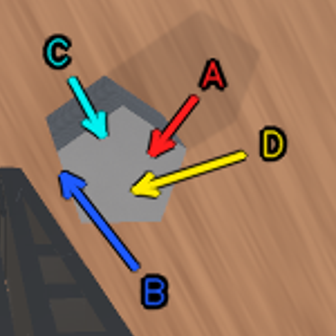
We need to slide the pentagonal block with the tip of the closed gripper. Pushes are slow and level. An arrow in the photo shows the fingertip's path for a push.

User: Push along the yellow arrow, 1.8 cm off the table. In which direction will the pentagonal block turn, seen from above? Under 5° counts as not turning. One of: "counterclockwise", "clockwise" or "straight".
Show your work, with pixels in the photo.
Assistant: The push goes from (242, 155) to (136, 190).
In the photo, it goes mostly left.
The center of mass is at (112, 151).
The push's line passes below the center of mass.
Pushing left, below the center of mass, turns it clockwise.
Answer: clockwise
